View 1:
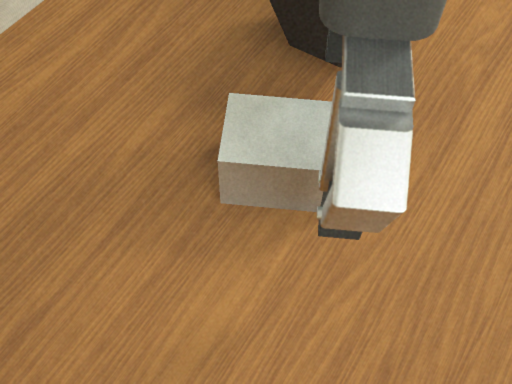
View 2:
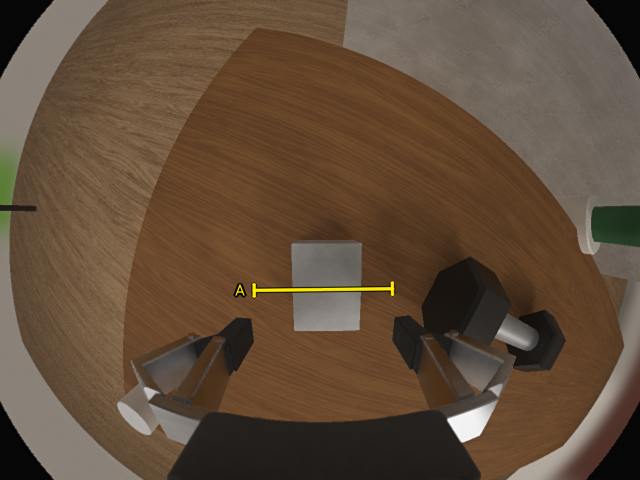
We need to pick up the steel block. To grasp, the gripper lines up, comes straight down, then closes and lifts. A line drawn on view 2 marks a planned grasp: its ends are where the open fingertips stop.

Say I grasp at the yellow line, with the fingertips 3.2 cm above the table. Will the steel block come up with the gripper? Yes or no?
Yes
